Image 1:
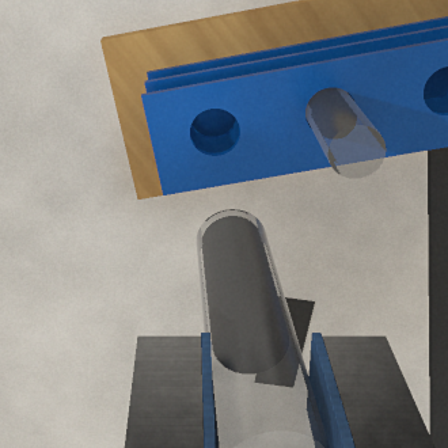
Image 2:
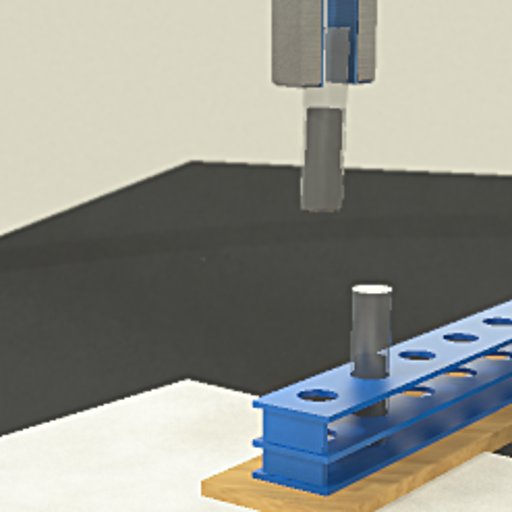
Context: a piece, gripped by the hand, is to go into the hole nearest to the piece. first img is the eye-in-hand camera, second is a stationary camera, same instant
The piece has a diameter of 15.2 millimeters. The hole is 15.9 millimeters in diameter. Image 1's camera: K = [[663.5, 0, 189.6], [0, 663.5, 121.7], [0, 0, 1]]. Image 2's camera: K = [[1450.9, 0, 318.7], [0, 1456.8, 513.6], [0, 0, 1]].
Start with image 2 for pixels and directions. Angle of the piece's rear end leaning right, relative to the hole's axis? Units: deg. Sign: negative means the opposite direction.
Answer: 2

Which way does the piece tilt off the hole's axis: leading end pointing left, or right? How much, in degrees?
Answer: left, 2 degrees

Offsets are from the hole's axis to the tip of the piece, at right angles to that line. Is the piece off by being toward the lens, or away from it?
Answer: Away from the lens, 1.0 mm.

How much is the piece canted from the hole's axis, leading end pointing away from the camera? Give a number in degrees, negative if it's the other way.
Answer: -1

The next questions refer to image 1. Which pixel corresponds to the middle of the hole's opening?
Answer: (215, 132)

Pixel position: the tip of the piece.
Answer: (231, 238)

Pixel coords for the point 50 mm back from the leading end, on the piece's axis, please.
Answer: (263, 409)

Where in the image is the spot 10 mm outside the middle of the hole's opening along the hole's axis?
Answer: (216, 143)

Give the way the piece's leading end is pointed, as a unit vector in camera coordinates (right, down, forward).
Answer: [-0.04, -0.33, 0.94]

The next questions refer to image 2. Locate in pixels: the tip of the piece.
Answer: (321, 209)

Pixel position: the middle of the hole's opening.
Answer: (317, 395)

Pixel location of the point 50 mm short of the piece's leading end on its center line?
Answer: (326, 63)

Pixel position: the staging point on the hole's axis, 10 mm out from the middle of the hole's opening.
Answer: (318, 369)

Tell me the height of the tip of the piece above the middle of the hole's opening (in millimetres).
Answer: 69.0 mm

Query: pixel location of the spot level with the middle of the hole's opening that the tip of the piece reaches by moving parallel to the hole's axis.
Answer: (318, 394)

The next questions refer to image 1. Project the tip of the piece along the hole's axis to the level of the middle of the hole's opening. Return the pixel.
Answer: (218, 131)

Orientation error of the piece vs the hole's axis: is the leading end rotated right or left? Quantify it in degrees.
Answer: left, 2 degrees

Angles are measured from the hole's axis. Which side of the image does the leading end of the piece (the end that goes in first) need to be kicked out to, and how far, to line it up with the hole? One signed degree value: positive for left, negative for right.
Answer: -2°
